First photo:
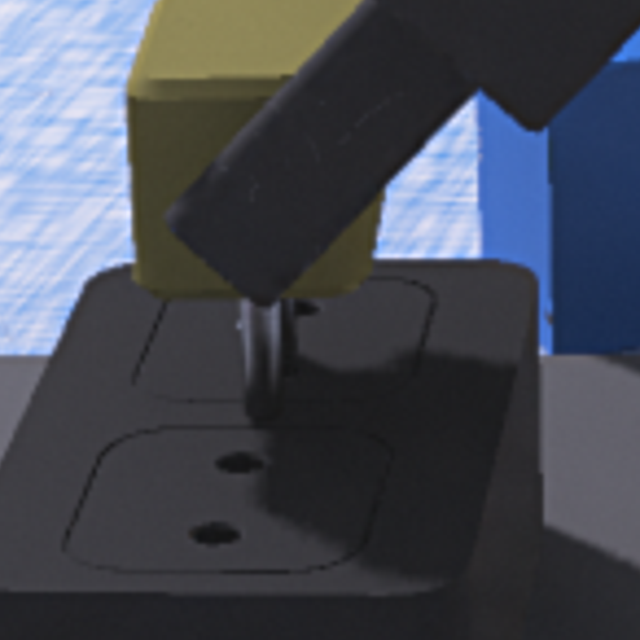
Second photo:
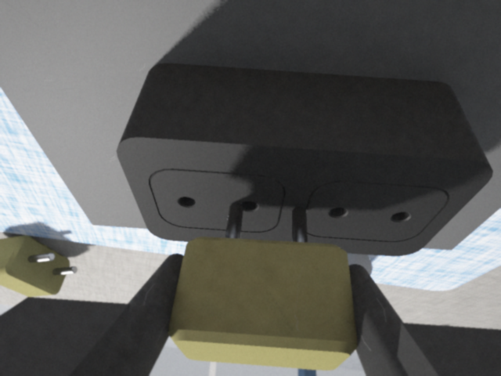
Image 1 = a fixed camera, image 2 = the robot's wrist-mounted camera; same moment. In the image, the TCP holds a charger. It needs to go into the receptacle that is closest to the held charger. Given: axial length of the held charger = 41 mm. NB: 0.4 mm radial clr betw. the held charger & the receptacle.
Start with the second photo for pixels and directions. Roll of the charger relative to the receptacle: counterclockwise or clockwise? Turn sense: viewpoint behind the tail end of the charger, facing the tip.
Counterclockwise
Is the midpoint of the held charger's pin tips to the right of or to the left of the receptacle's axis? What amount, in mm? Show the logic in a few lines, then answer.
Tip at [267, 208], receptacle at [218, 204]
Gap along the axis ≈ 0.3 mm
Pushed straight in, it lands at [267, 207]
Its miss has a component of 49.6 px right
Scale that way ≈ 3.29 px/mm
Offset = 49.6 / 3.29 = 15.1 mm
Answer: 15.1 mm right
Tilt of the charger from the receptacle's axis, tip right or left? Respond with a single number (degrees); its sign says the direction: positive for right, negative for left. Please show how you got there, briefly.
Tip at [267, 208]
30 mm back along its center line: [262, 308]
If it were straight, that would be at [264, 309]
The difference has a component of 1.8 px left
At about 4.02 px/mm, that's 1.8 / 4.02 = 0.4 mm
Its tail end leans asin(0.4 / 30) = 1° that way, so its tip points right
Answer: +1
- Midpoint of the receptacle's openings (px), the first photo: [286, 337]
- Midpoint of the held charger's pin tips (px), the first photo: [271, 384]
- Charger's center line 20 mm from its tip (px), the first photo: [263, 211]
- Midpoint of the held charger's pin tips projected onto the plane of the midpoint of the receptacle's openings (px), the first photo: [271, 387]
